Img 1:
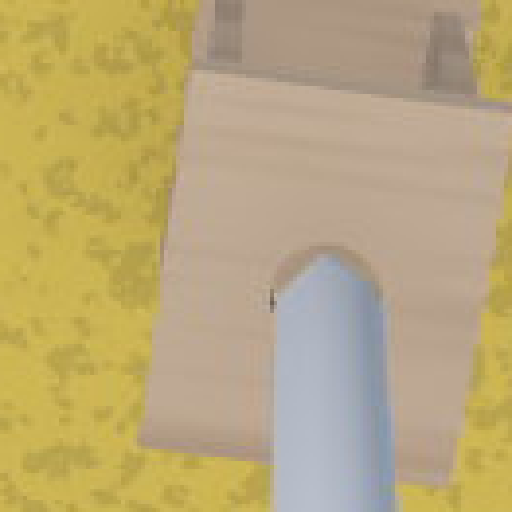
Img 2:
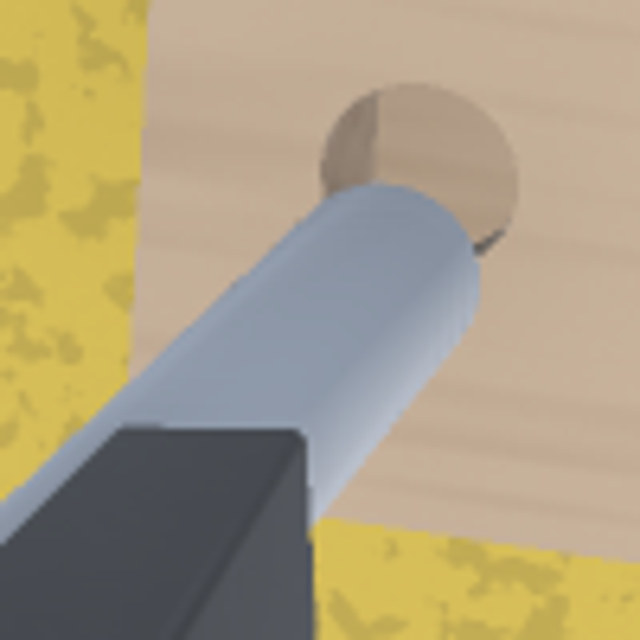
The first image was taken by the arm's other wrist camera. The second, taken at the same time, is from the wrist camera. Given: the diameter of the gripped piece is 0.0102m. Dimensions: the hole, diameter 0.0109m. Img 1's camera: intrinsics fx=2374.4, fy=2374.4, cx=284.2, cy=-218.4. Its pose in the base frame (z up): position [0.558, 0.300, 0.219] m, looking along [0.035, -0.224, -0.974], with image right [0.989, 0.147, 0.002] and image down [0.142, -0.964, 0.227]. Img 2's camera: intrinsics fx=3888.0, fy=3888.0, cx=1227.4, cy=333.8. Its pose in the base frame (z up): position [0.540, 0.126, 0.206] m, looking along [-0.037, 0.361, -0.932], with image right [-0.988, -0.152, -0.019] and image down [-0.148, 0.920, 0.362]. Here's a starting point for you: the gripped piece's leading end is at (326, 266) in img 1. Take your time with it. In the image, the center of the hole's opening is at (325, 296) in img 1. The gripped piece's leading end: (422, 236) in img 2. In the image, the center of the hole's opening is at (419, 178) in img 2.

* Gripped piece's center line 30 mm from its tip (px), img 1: (332, 451)
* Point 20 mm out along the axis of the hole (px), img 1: (329, 395)
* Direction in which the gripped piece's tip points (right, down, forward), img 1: [0.00, -0.33, 0.94]
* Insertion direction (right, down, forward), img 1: [0.00, -0.23, 0.97]
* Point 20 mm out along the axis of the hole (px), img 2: (334, 308)
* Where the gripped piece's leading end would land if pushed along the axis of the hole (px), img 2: (423, 234)
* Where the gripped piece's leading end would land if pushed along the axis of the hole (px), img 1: (326, 265)

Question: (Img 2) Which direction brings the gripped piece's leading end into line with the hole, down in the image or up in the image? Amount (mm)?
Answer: Up, 3.3 mm

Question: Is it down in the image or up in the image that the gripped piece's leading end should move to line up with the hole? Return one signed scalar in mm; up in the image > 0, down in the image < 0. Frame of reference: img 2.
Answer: +3.3

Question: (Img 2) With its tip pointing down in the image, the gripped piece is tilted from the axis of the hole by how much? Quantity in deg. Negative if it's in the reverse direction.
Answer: +6

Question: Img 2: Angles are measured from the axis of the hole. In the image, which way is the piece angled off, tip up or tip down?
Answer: Tip down
